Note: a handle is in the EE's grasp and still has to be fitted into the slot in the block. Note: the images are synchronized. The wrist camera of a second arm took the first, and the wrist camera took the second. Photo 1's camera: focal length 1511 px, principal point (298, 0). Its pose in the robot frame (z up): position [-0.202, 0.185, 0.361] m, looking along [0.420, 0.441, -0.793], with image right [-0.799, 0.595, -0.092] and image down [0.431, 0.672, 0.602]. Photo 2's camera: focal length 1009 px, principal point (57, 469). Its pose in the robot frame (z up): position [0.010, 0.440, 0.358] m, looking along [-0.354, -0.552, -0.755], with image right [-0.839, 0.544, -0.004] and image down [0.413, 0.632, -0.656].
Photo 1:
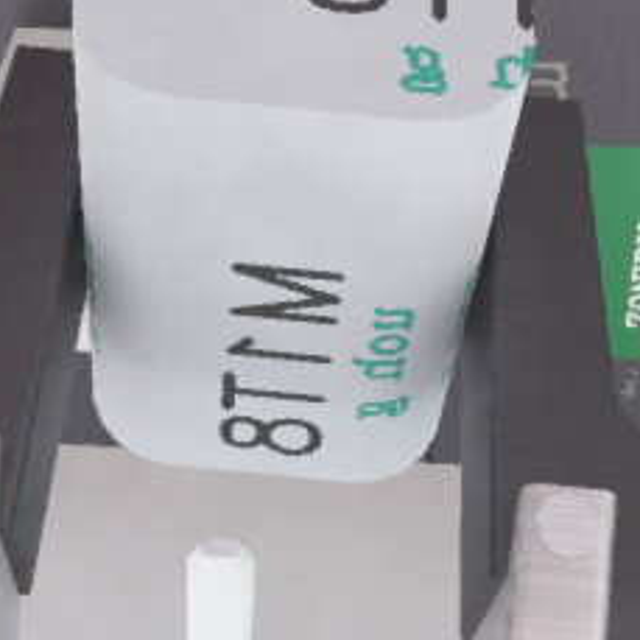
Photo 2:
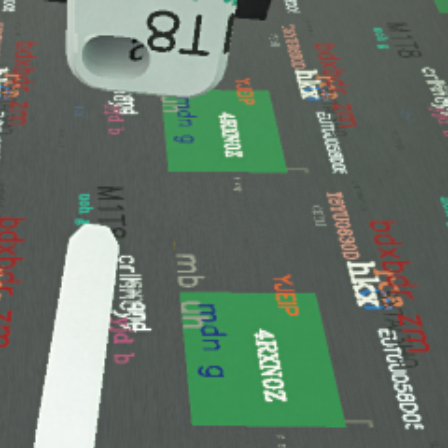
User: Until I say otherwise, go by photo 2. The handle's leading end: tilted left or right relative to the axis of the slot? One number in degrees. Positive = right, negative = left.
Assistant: -0.9
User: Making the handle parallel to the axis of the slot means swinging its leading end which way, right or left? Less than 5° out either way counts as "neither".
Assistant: neither
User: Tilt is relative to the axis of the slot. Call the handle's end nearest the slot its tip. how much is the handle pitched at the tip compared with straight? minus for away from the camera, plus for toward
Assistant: -3.7°
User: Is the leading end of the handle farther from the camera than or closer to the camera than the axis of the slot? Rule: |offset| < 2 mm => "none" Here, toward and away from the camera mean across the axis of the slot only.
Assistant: closer
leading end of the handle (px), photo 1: (221, 548)
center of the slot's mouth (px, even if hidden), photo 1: (217, 287)
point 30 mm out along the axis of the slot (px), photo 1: (210, 428)
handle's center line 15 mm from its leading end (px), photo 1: (219, 603)
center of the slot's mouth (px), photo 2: (115, 57)
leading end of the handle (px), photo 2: (96, 230)
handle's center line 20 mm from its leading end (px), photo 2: (84, 307)
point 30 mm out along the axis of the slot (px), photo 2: (99, 149)
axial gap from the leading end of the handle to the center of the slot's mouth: 55.8 mm
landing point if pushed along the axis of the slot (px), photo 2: (127, 47)
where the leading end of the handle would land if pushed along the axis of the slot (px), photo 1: (237, 312)
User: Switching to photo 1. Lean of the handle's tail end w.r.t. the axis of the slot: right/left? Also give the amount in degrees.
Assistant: 1.0° right
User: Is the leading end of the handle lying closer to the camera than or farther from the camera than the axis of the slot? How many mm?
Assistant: 3.0 mm closer
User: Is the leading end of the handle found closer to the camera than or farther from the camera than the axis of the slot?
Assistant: closer
